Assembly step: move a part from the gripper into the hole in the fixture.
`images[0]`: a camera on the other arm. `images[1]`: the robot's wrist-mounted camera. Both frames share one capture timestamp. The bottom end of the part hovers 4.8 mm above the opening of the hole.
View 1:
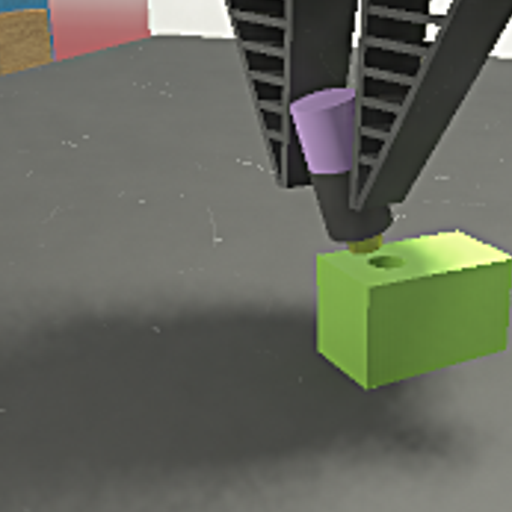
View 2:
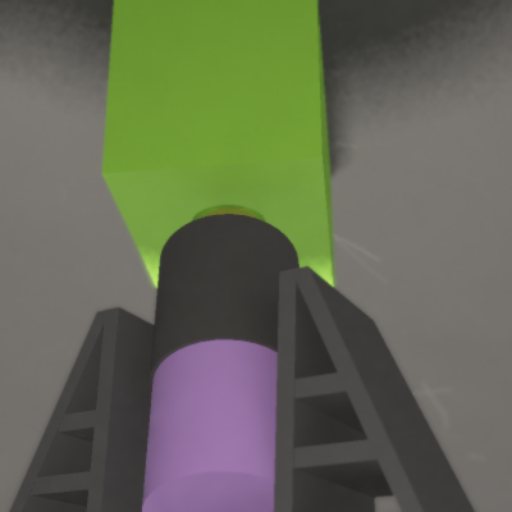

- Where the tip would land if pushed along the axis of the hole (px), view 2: (230, 201)
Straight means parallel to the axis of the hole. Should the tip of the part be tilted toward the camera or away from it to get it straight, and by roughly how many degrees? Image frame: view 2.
Toward the camera, 16.5°
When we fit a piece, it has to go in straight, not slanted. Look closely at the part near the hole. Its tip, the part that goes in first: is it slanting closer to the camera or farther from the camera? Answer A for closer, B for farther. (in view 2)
B
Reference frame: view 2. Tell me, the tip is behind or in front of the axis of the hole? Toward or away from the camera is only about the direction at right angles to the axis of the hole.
In front
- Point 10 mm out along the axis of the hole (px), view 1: (388, 225)
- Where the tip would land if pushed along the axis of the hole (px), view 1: (366, 264)
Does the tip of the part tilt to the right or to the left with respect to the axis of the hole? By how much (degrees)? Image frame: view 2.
Right, 0.5°
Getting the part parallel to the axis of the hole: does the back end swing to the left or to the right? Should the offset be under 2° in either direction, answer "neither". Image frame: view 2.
neither
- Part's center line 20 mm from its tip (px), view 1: (345, 175)
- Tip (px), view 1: (366, 246)
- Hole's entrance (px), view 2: (229, 226)
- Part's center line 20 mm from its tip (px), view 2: (227, 360)
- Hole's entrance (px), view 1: (387, 261)
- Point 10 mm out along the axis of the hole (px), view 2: (228, 294)
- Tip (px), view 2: (230, 235)
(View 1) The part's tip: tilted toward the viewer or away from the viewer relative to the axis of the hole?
Away
